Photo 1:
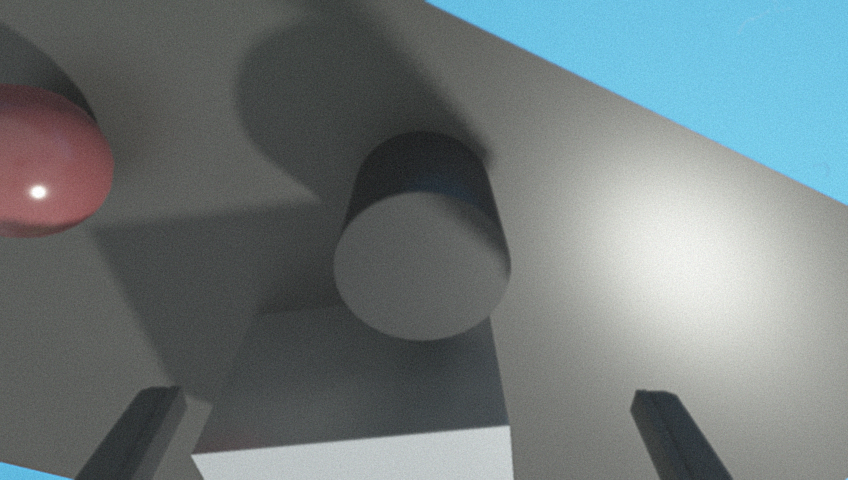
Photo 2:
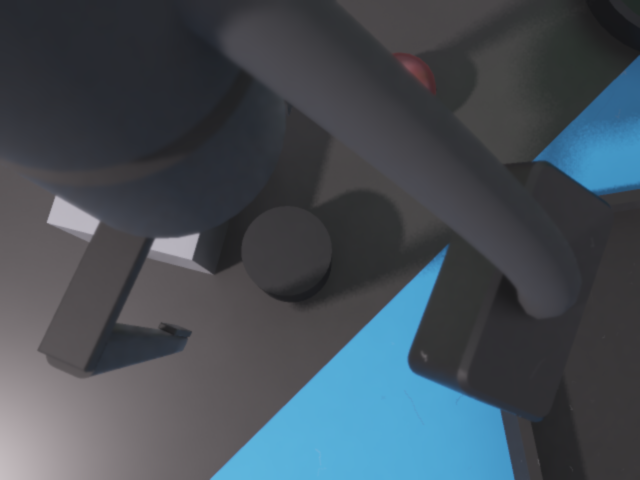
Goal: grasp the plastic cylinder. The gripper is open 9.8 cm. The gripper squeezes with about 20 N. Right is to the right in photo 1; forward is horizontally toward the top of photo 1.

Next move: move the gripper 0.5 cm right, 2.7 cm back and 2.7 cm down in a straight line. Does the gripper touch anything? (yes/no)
yes
